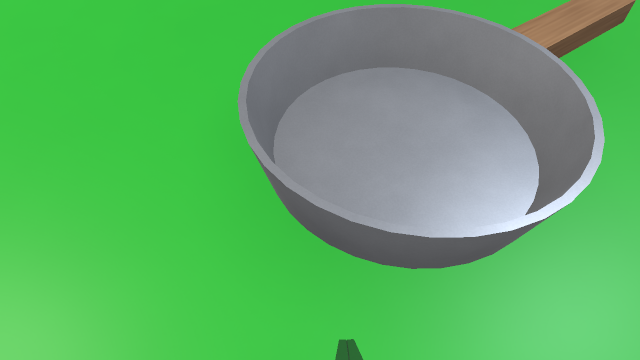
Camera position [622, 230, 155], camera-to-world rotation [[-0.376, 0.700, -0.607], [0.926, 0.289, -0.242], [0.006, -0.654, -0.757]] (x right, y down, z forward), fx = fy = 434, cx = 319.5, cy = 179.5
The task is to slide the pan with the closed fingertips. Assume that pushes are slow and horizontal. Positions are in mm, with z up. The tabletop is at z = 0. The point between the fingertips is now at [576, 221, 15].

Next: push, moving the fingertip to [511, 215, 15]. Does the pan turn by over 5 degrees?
No.

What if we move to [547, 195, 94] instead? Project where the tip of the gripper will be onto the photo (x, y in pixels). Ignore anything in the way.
[299, 80]

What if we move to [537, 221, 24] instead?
[384, 245]
